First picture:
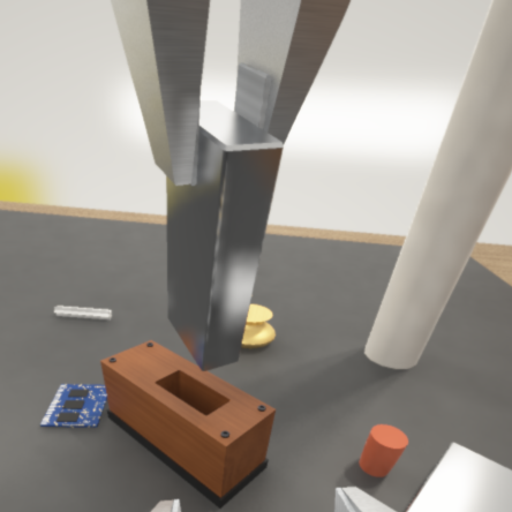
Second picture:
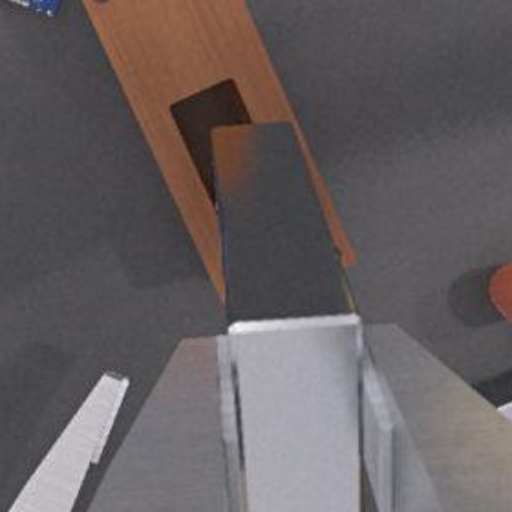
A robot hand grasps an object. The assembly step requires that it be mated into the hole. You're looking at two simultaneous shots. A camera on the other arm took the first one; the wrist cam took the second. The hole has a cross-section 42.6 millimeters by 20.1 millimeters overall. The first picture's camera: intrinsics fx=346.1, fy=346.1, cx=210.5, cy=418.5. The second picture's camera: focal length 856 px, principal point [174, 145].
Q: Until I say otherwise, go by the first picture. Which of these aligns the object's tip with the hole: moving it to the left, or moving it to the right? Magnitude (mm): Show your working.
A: Tip at [201, 339], hole at [191, 391]
Gap along the axis ≈ 34.4 mm
Pushed straight in, it lands at [200, 395]
Its miss has a component of 8.4 px to the right
Scale that way ≈ 1.78 px/mm
Offset = 8.4 / 1.78 = 4.7 mm
Final answer: 4.7 mm left
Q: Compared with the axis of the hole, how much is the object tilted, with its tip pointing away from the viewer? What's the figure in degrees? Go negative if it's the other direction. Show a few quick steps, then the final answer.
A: If it were straight, the object would be seen about 63° from end-on
It's seen about 49° from end-on
Its back end leans 63 - 49 = 14° toward the viewer, so its tip points away from the viewer
Final answer: 14
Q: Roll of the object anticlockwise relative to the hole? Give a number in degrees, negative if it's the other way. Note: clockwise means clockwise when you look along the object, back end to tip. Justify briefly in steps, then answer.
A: Across its tip, its midline runs from [185, 343] to [217, 335]
Matched to the hole, that would run from [188, 347] to [213, 331]
So it's rolled about 19° clockwise
Final answer: -19
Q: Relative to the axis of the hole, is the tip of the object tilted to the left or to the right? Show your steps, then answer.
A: Tip at [201, 339]
50 mm back along its center line: [210, 237]
If it were straight, that would be at [204, 225]
The difference has a component of 5.6 px to the right
At about 2.57 px/mm, that's 5.6 / 2.57 = 2.2 mm
Its back end leans asin(2.2 / 50) = 3° that way, so its tip points to the left
Final answer: left
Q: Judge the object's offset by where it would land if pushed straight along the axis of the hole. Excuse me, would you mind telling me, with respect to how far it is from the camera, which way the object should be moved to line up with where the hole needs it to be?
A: Farther from the camera
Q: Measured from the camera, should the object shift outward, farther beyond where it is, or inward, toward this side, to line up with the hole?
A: Outward
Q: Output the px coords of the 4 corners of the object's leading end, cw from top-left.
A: [169, 318], [200, 311], [236, 361], [203, 371]
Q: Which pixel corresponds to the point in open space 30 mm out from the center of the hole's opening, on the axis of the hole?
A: [192, 343]
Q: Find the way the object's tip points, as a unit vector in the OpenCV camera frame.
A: [-0.09, 0.59, 0.80]
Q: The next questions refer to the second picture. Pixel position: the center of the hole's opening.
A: [230, 159]
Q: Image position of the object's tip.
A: [256, 202]
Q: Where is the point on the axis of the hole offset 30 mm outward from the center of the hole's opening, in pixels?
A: [242, 178]
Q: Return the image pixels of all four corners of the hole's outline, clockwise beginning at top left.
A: [167, 106], [232, 76], [292, 211], [228, 240]
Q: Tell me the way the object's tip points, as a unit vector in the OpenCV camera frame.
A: [0.01, -0.37, 0.93]
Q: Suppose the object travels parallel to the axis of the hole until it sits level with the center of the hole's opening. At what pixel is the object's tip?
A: [240, 178]
